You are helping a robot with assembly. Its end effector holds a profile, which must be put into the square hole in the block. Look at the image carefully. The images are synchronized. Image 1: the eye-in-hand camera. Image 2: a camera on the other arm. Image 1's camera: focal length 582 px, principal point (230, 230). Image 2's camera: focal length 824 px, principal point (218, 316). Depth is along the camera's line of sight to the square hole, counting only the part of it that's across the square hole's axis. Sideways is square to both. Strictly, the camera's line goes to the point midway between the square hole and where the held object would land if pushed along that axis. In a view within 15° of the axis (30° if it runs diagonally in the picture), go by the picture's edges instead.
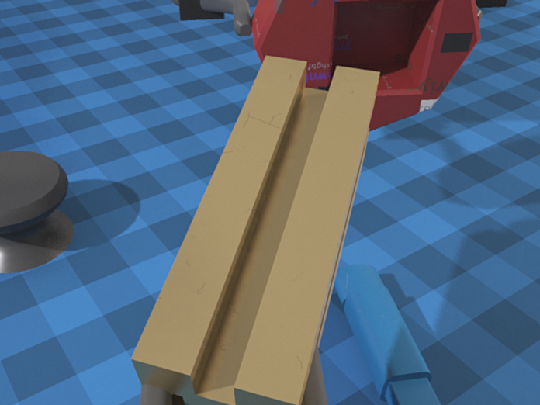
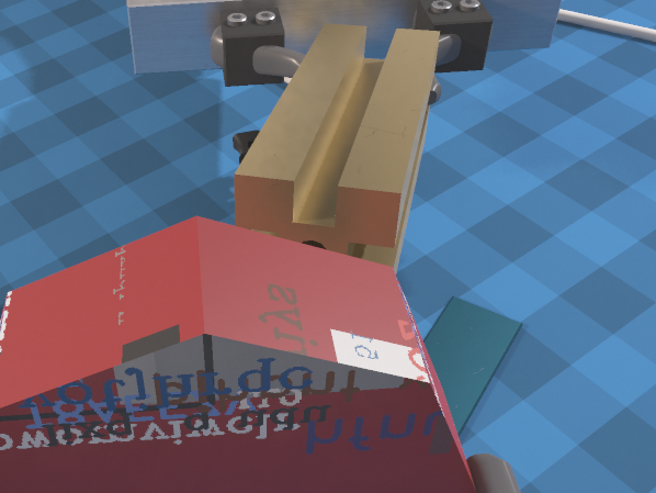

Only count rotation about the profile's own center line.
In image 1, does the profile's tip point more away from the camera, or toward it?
away

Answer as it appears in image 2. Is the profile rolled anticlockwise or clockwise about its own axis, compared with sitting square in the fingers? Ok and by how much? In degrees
clockwise, 1°

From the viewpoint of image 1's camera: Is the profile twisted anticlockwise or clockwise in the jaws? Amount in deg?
anticlockwise, 1°
